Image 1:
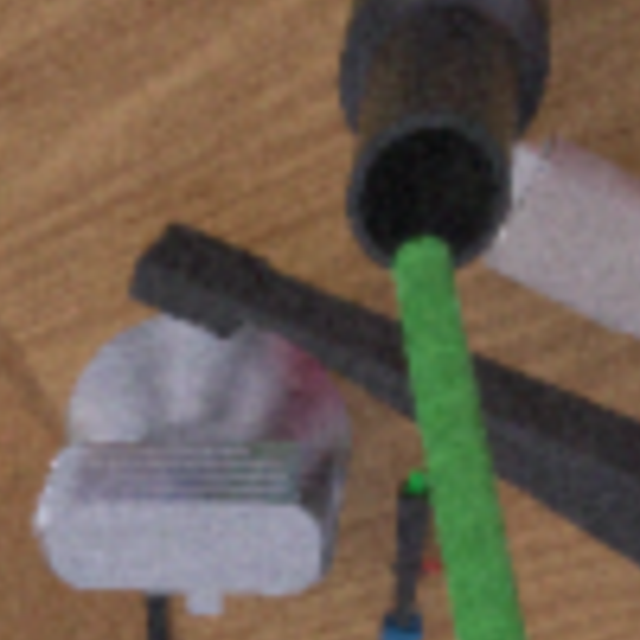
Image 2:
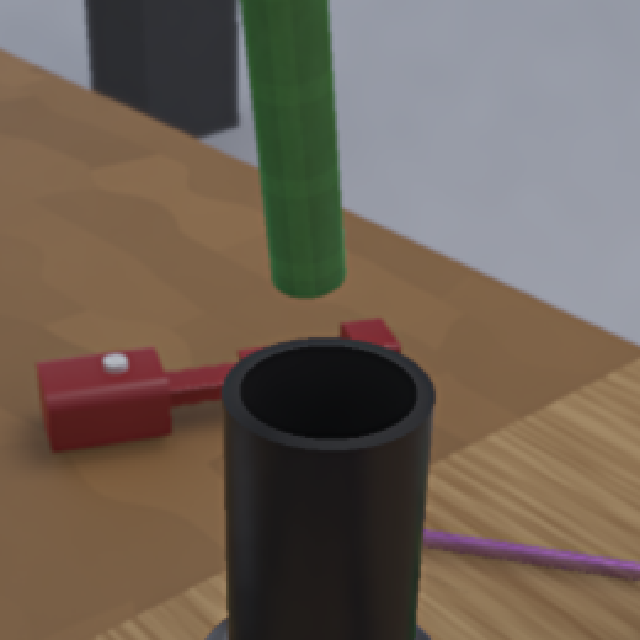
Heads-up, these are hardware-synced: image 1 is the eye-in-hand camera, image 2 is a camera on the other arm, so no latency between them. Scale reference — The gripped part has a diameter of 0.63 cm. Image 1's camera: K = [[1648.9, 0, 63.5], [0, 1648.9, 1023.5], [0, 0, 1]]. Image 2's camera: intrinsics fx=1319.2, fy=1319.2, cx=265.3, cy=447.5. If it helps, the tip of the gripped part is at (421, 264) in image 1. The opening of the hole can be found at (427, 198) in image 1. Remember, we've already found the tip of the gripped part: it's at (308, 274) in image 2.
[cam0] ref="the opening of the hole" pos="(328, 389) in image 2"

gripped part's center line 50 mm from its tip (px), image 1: (481, 582)
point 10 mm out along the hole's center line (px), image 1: (423, 239)
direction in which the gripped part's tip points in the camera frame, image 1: [0.00, -0.85, 0.53]
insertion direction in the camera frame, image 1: [0.19, -0.76, 0.62]
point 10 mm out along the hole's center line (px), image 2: (331, 288)
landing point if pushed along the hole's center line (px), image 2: (306, 393)
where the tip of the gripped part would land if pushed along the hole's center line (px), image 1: (427, 216)

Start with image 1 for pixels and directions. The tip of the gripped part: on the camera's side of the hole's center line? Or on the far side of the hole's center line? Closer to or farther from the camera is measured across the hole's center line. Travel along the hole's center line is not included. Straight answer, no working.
far side

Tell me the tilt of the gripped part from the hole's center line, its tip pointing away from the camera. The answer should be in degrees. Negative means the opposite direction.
-8.0

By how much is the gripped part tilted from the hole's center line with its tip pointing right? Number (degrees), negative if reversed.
-10.4

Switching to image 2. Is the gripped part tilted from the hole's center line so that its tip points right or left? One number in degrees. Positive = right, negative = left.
4.7

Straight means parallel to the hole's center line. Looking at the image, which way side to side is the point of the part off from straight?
Right

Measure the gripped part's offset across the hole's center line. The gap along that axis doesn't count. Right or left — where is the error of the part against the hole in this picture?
Left
